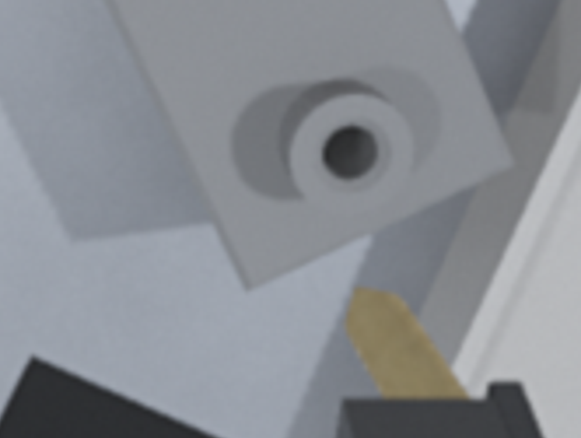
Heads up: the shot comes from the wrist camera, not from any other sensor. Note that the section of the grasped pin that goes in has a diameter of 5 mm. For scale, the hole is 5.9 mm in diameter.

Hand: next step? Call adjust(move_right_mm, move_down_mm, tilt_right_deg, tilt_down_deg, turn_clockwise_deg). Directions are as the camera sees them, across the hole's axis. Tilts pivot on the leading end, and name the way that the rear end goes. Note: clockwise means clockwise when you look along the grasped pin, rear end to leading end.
adjust(8.4, 0.0, 0, 0, 0)
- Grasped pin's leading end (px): (357, 290)
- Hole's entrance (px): (352, 155)
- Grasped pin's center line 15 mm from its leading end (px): (399, 356)
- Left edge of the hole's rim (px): (323, 155)
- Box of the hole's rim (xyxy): [323, 127, 380, 183]
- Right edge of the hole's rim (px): (380, 155)
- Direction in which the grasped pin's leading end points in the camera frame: [0.00, -0.36, 0.93]
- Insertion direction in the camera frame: [0.00, -0.36, 0.93]
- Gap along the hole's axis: 44.2 mm
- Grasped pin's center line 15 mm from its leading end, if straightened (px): (399, 356)
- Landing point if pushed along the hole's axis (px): (271, 155)
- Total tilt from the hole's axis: 0°
